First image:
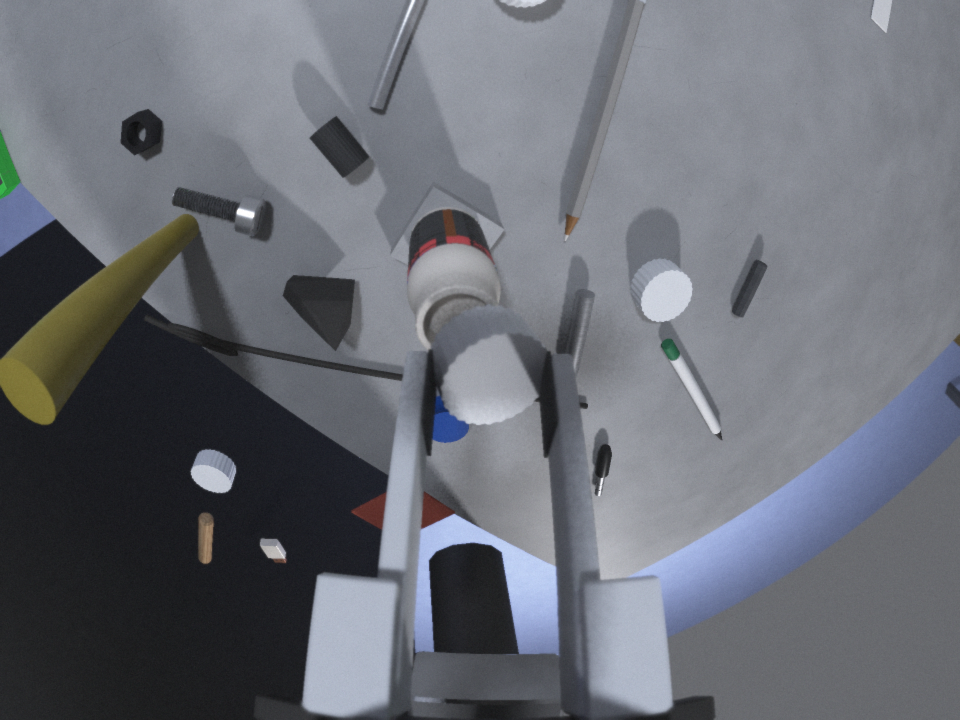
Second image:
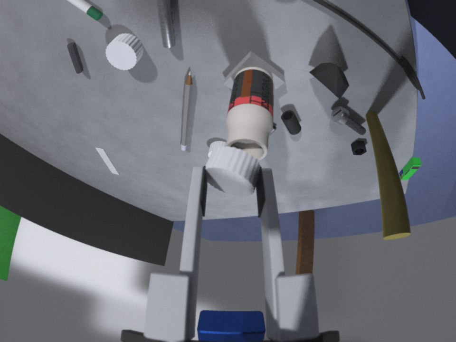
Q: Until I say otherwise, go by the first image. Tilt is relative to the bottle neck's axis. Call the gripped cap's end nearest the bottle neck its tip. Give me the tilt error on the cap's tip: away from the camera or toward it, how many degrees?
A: Toward the camera, 3°
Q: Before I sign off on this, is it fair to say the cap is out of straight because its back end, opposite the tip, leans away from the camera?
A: Yes
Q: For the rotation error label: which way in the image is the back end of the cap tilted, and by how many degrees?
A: Right, 11°
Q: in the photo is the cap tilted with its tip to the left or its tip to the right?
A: left
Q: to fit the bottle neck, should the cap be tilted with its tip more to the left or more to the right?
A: right
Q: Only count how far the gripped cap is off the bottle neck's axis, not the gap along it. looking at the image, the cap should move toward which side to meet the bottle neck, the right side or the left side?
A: the left side
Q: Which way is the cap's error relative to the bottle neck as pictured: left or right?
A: Right
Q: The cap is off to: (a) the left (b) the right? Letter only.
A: b
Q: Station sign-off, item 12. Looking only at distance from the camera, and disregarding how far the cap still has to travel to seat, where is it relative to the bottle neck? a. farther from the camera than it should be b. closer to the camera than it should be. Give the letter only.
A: a
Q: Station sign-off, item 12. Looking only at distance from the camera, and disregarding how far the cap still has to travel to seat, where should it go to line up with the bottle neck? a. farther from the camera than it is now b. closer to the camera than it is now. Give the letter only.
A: b
